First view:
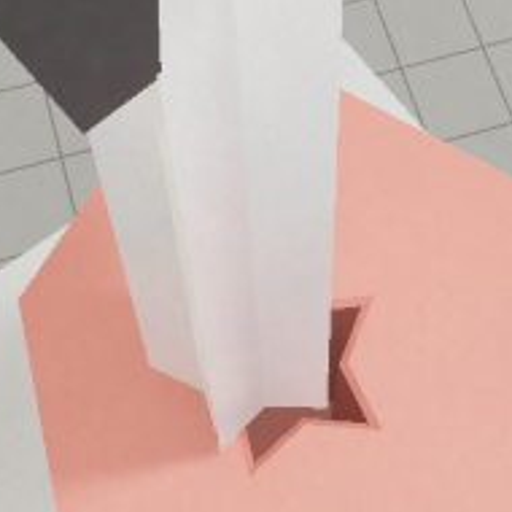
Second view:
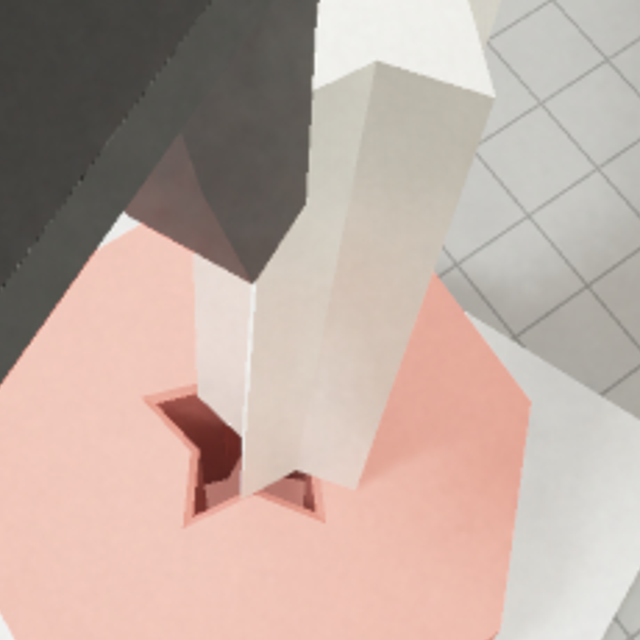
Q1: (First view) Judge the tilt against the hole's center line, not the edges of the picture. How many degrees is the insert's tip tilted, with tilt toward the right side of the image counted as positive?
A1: 2°
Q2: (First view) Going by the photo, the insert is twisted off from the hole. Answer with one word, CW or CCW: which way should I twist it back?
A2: CW
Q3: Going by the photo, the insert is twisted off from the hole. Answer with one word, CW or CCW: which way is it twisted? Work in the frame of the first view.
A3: CCW
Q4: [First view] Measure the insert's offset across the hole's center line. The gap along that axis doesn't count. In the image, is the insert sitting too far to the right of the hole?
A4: No
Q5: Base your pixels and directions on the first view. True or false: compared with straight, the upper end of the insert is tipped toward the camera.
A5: False
